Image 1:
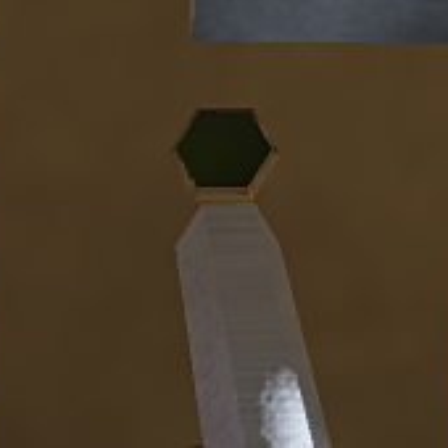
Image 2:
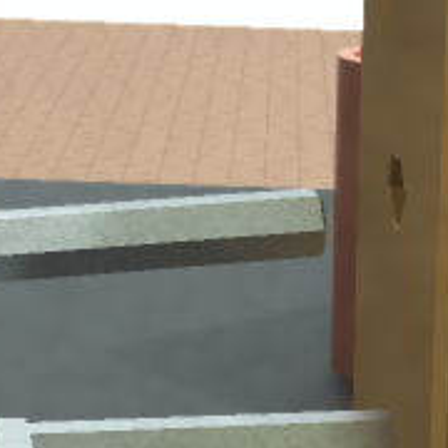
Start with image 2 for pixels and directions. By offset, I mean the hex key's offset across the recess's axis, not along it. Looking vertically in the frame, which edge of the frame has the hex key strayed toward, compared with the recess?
The bottom edge
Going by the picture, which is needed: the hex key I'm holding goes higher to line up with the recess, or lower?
higher
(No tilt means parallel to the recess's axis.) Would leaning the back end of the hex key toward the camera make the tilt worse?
Yes
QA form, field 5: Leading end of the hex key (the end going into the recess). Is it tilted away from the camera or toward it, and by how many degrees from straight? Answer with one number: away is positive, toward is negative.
3°
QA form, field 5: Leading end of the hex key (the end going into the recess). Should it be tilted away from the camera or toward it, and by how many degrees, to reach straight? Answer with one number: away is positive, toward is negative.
-3°
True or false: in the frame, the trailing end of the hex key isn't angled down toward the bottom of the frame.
False
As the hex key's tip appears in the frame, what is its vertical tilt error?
Tip tilted up
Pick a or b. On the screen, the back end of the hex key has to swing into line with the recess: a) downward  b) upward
b
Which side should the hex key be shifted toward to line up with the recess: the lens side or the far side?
the lens side
